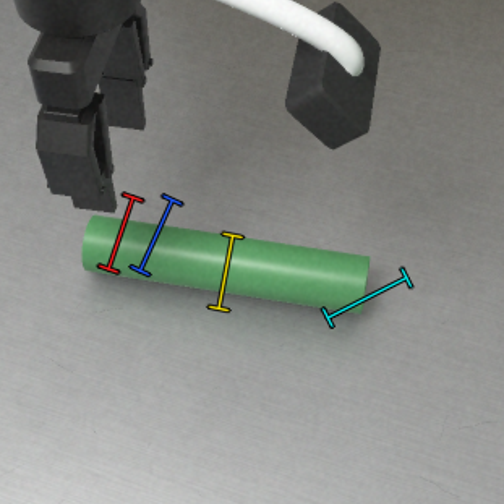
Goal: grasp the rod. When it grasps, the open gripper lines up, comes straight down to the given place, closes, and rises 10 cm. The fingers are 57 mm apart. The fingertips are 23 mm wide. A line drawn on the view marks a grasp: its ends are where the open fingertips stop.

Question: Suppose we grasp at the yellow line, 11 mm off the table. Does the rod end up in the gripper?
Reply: Yes
